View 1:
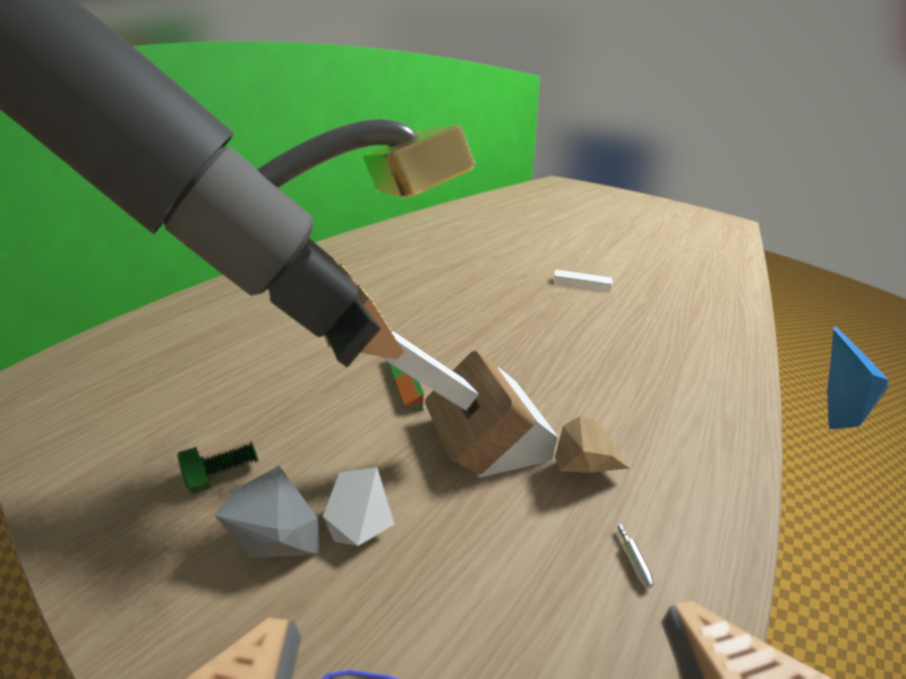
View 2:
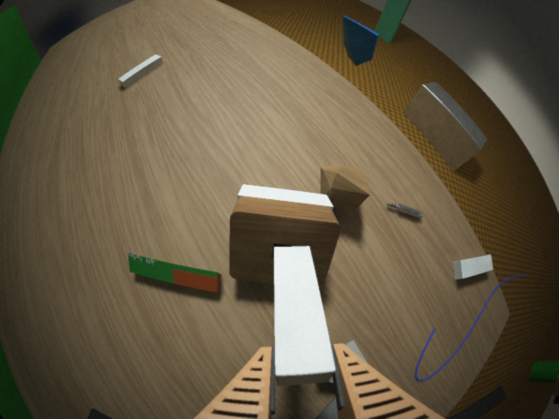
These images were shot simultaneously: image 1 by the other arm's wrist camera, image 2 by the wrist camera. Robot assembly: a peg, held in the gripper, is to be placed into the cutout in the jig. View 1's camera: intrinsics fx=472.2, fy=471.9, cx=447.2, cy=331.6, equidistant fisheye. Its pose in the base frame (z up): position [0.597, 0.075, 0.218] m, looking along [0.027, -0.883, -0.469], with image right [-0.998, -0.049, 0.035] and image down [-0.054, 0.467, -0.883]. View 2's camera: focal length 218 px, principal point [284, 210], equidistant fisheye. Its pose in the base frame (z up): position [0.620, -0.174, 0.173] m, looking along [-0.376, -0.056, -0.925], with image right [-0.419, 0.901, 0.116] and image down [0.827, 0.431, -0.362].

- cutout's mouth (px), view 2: [288, 253]
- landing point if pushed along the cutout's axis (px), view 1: [473, 400]
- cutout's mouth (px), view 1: [467, 404]

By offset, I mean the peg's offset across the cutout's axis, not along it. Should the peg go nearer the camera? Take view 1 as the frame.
No

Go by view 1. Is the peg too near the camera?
Yes
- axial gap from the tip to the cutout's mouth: 7.7 mm
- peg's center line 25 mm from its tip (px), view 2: [294, 285]
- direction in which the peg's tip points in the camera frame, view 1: [0.68, 0.50, 0.54]
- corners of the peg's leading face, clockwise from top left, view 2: [274, 246], [309, 245], [307, 262], [274, 263]

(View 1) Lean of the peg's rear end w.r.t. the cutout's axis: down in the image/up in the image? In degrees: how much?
down, 2°

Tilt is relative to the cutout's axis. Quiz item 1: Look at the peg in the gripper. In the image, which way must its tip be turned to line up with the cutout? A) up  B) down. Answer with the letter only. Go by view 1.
B

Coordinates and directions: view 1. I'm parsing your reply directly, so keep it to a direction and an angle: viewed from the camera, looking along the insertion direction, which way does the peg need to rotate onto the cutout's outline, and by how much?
clockwise 8°

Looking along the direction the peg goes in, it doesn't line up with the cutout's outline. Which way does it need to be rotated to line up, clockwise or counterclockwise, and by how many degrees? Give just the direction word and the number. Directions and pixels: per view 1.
clockwise 8
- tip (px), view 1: [465, 394]
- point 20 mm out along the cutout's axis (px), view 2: [290, 274]
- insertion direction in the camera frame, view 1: [0.66, 0.54, 0.53]
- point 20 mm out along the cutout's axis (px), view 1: [446, 390]
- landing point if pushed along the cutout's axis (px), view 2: [291, 247]

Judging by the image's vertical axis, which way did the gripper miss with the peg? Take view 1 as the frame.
Up

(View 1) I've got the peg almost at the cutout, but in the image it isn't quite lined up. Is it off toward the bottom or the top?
top

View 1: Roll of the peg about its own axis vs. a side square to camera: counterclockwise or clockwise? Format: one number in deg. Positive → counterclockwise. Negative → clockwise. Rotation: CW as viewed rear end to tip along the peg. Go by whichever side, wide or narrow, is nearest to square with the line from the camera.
-9
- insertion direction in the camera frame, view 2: [-0.02, -0.41, 0.91]
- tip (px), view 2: [291, 254]
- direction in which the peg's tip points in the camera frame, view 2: [-0.04, -0.45, 0.89]
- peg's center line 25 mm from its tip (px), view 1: [437, 376]

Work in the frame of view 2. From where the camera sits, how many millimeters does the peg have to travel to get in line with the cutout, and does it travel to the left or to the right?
1.8 mm, to the left
